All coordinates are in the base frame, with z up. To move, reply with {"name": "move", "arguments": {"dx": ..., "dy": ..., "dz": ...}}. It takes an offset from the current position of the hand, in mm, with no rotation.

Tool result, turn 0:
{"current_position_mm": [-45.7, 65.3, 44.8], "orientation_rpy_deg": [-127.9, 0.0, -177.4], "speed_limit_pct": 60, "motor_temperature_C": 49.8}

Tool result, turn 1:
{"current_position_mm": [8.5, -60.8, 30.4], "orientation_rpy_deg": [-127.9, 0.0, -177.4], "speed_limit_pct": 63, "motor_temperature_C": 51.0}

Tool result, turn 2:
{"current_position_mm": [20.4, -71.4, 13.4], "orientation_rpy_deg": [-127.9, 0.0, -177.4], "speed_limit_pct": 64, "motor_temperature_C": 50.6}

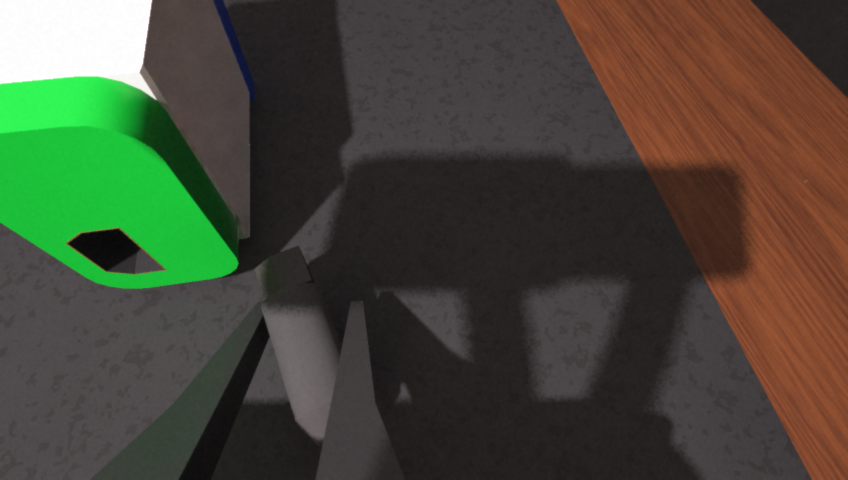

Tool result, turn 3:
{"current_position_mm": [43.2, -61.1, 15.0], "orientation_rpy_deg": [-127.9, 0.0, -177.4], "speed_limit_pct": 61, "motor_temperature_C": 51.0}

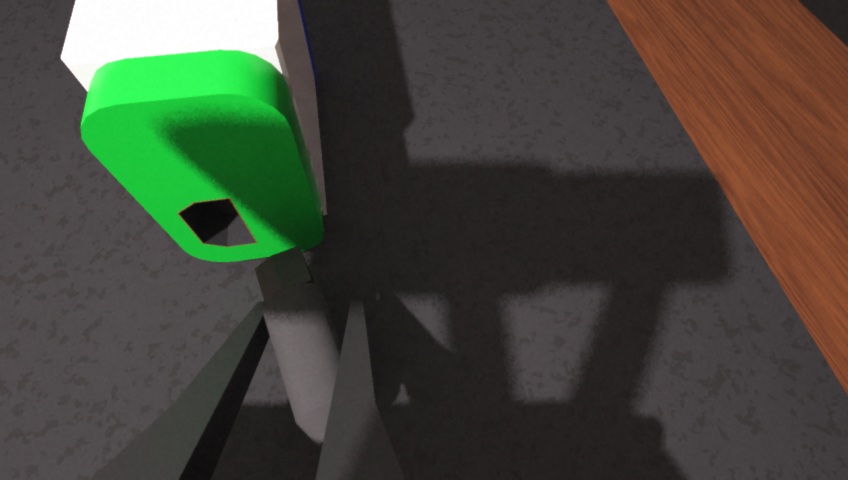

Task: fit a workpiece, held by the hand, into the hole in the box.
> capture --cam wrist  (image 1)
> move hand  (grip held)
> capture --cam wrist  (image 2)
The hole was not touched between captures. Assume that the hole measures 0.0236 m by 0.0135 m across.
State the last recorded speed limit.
61%
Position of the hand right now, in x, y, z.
[43.2, -61.1, 15.0]
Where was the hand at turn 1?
[8.5, -60.8, 30.4]
